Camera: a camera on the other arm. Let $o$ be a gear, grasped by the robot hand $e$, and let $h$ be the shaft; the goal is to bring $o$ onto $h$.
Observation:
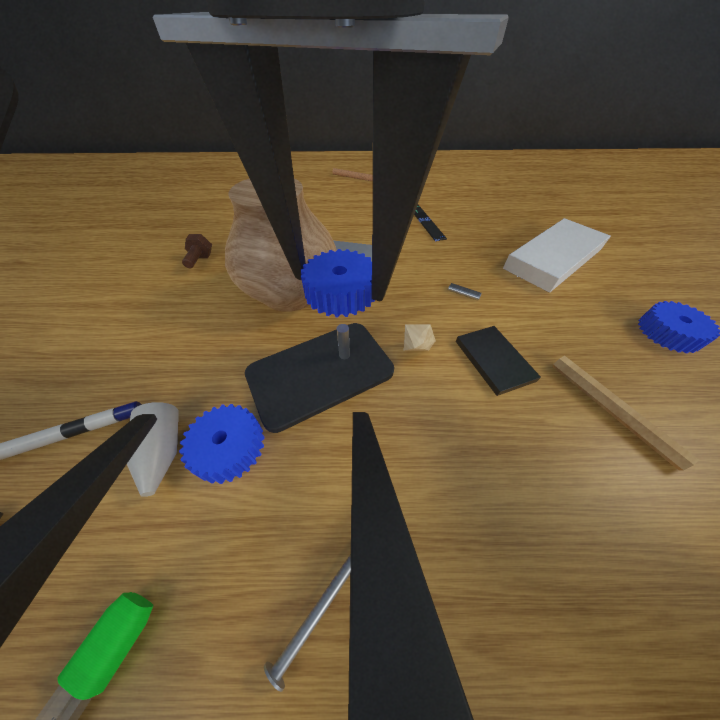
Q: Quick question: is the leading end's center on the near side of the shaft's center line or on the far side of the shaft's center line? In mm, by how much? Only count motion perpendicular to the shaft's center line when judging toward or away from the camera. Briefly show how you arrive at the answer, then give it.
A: Leading end at x=341, y=292, shaft at x=342, y=328
Gap along the axis ≈ 27.4 mm
Pushed straight on, it lands at x=343, y=323
Its miss has a component of 4.7 px to the far side
Scale that way ≈ 1.05 px/mm
Offset = 4.7 / 1.05 = 4.5 mm
Answer: Far side, 4.5 mm
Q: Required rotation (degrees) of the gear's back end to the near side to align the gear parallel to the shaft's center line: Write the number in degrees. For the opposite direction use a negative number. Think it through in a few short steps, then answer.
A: If it were straight, the gear would be seen about 51° from end-on
It's seen about 51° from end-on
Its back end leans 51 - 51 = 0°
Answer: 0
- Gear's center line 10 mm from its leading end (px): x=340, y=278
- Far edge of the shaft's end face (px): x=342, y=323
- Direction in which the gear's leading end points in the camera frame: [0.01, 0.62, 0.79]
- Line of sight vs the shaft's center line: 44°
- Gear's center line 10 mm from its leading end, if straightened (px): x=340, y=278
